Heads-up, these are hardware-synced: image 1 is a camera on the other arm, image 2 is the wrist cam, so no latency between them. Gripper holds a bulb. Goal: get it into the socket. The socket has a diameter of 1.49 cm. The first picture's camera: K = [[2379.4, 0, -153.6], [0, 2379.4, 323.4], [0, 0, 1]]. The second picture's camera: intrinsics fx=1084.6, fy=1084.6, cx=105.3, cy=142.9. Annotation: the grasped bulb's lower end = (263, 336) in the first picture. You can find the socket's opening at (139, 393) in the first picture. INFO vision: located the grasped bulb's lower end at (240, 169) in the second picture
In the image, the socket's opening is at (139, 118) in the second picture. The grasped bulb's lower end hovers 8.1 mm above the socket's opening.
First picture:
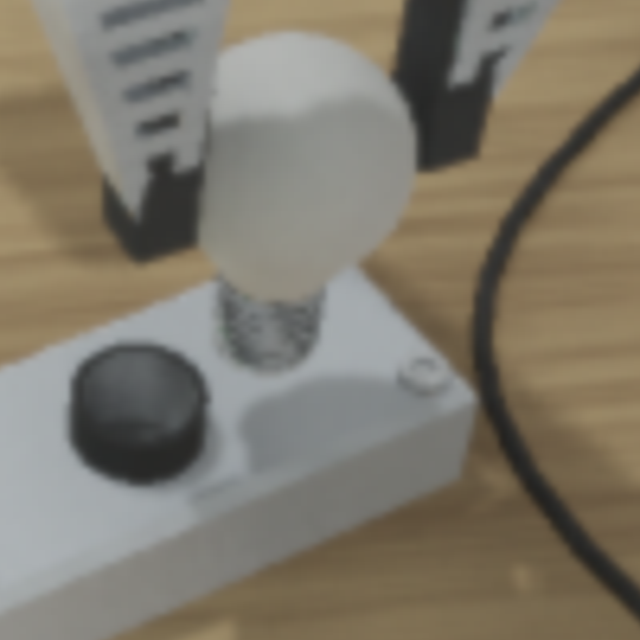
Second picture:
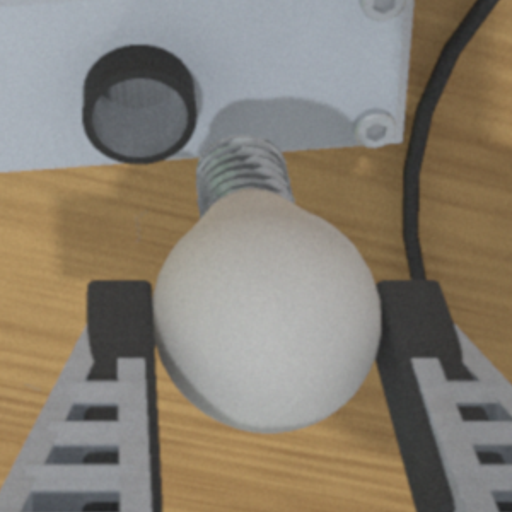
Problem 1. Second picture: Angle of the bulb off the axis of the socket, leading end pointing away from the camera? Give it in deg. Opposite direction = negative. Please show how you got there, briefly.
If it were straight, the bulb would be seen about 38° from end-on
It's seen about 38° from end-on
Its tail end leans 38 - 38 = 0°
So: 0

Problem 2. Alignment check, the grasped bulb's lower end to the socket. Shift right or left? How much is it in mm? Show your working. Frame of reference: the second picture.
Leading end at (240, 169), socket at (139, 118)
Gap along the axis ≈ 8.1 mm
Pushed straight in, it lands at (235, 138)
Its miss has a component of 92.7 px right
Scale that way ≈ 6.38 px/mm
Offset = 92.7 / 6.38 = 14.5 mm
So: 14.5 mm left

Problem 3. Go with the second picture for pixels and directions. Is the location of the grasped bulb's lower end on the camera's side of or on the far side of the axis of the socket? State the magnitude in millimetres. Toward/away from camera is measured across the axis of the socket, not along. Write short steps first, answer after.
The second picture: leading end at (240, 169), socket at (139, 118)
The first picture: leading end at (263, 336), socket at (139, 393)
Let g be the gap along the axis, d the offset away from the second picture's camera, and s the offset to the right in the second picture
s ≈ 14.5 mm
In the second picture it looks 8.3 mm out along the axis: 0.57 g + 0.82 d - 0.06 s = 8.3
In the first picture it looks 8.6 mm out along the axis: 0.65 g - 0.6 d + 0.46 s = 8.6
Solving: g = 8.1 mm, d = 5.6 mm
So: 5.6 mm to the far side
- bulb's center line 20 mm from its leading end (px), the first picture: (279, 225)
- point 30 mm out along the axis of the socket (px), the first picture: (153, 230)
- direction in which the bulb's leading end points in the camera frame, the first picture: [0.04, 0.67, 0.74]
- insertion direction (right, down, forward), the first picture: [0.04, 0.67, 0.74]
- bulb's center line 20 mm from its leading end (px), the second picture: (254, 257)
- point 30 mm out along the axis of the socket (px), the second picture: (145, 246)
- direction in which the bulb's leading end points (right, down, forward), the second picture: [0.00, -0.59, 0.81]
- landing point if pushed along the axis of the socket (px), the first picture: (257, 378)
